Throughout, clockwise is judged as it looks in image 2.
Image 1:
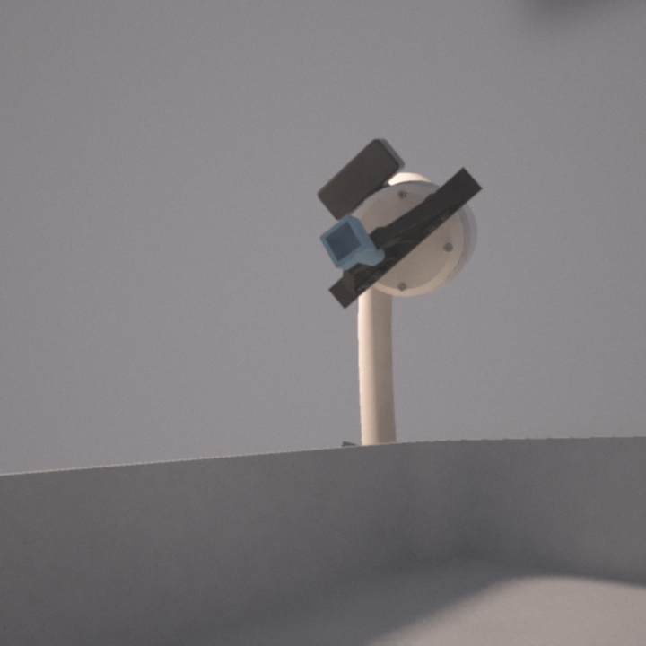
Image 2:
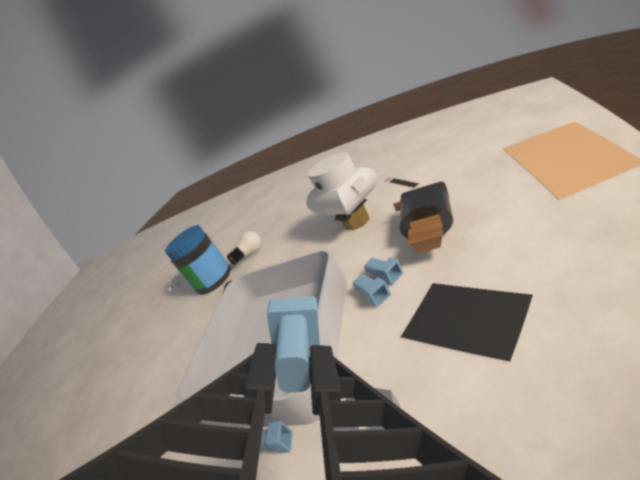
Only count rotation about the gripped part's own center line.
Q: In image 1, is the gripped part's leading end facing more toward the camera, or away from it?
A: Toward
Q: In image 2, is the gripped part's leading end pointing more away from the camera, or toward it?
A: Away
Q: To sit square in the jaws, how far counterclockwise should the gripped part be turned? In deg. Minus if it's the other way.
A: -7
